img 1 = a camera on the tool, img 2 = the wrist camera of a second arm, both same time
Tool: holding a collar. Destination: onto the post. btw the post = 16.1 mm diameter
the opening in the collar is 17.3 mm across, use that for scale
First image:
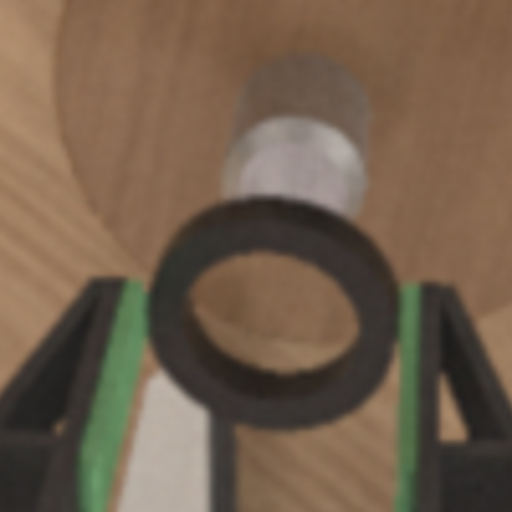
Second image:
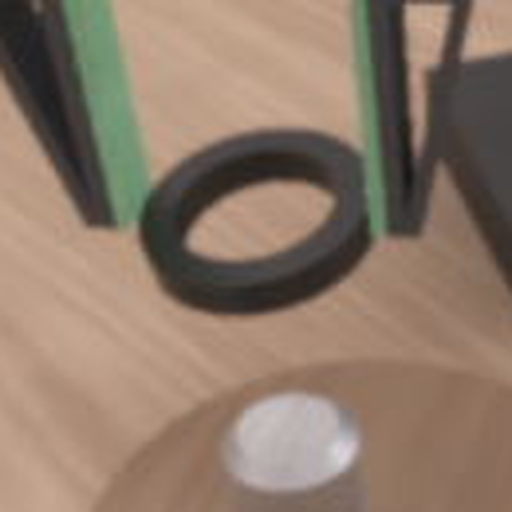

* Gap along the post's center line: 25.7 mm
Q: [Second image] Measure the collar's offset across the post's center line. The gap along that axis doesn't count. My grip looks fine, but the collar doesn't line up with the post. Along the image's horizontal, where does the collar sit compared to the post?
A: To the right of it.
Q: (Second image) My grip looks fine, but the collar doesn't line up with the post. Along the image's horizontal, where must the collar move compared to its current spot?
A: To the left of it.
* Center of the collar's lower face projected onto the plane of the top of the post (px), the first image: (295, 171)
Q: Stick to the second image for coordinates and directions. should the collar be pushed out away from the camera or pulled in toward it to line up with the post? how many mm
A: pulled in toward the camera, 2.4 mm
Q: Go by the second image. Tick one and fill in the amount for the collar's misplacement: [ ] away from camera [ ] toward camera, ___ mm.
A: Away from camera, 2.4 mm
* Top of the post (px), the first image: (292, 192)
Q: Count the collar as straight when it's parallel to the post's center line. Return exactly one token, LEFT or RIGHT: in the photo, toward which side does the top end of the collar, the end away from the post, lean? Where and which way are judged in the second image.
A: LEFT
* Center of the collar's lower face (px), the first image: (278, 299)
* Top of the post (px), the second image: (288, 429)
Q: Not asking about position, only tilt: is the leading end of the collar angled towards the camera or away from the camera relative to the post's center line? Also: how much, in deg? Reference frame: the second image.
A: Away, 4 deg
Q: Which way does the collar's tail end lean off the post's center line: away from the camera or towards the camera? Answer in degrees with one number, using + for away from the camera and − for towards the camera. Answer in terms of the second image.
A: -4
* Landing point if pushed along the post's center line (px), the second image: (294, 414)
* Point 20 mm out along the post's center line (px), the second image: (265, 293)
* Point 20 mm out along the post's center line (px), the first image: (279, 290)
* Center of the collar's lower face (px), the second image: (265, 235)
